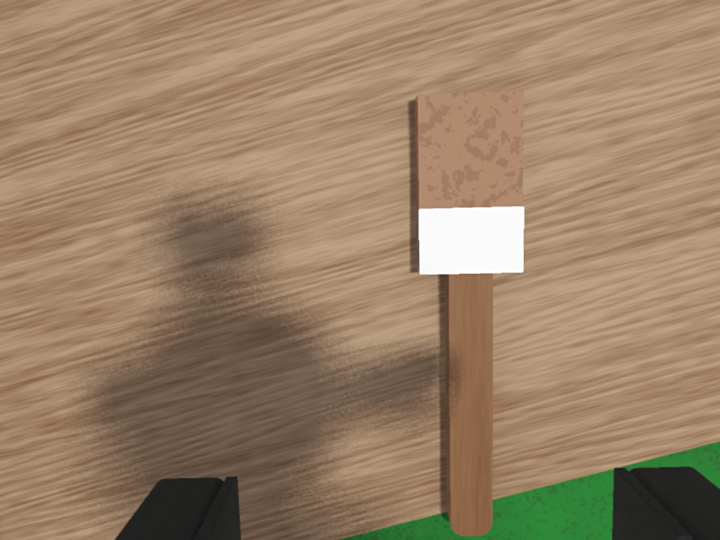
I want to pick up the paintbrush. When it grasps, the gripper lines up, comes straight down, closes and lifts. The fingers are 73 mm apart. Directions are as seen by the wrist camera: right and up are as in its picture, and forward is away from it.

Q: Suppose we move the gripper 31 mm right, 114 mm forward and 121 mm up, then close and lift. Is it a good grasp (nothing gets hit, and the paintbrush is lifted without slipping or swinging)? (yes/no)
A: yes
